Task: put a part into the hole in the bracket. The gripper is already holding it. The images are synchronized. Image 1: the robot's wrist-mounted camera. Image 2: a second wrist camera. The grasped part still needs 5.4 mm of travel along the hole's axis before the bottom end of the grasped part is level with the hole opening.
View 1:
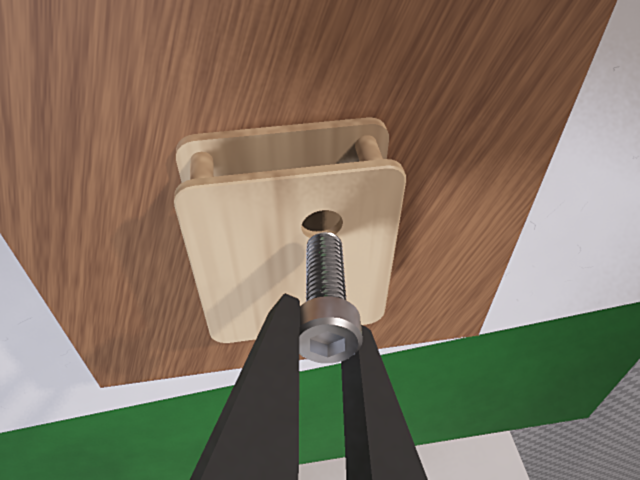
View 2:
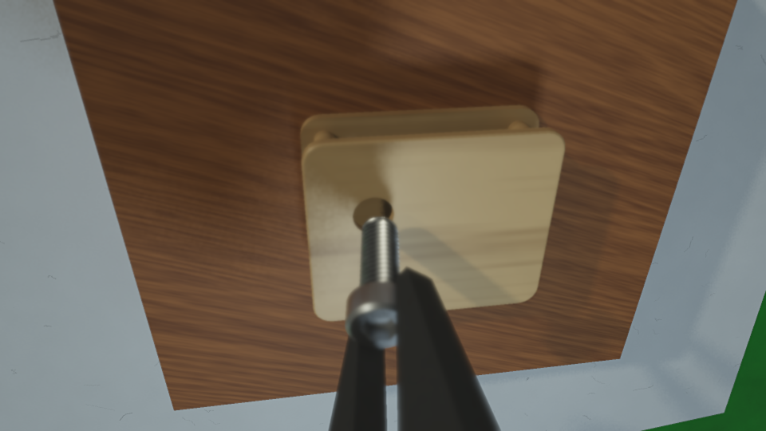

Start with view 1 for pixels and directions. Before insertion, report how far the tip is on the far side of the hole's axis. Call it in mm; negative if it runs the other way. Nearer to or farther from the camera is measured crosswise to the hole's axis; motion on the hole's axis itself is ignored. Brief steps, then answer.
View 1: tip at [324, 245], hole at [322, 225]
View 2: tip at [379, 229], hole at [373, 215]
Let g be the gap along the axis, d the offset away from view 1's camera, and s the offset to the right in view 1
s ≈ -0.5 mm
In view 1 it looks 4.3 mm out along the axis: 0.73 g + 0.68 d = 4.3
In view 2 it looks 0.5 mm across the axis (right is positive): 1.0 d + 0.06 s = 0.5
Solving: g = 5.4 mm, d = 0.5 mm
Final answer: 0.5

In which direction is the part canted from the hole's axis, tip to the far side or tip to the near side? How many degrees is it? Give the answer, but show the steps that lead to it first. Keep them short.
If it were straight, the part would be seen about 49° from end-on
It's seen about 40° from end-on
Its rear end leans 49 - 40 = 9° to the near side, so its tip points to the far side
Final answer: 9° to the far side

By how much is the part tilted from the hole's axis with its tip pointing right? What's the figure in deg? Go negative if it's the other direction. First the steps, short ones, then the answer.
Tip at [324, 245]
20 mm back along its center line: [326, 314]
If it were straight, that would be at [341, 322]
The difference has a component of 12.6 px left
At about 5.31 px/mm, that's 12.6 / 5.31 = 2.4 mm
Its rear end leans asin(2.4 / 20) = 7° that way, so its tip points right
Final answer: 7

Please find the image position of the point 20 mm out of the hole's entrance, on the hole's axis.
[338, 297]

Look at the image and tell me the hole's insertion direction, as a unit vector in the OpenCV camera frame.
[-0.15, -0.72, 0.67]

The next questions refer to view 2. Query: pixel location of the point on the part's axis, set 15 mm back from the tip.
[379, 280]

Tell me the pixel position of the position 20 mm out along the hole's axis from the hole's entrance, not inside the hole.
[387, 268]

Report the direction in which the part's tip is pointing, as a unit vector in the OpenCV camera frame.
[-0.01, -0.63, 0.78]

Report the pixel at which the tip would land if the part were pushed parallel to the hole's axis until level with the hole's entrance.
[376, 217]

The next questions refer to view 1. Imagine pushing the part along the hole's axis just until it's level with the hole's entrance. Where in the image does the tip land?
[320, 227]

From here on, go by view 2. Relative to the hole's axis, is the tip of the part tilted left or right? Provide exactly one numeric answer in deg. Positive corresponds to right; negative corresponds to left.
10

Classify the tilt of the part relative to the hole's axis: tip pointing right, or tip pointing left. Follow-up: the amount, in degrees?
10° right
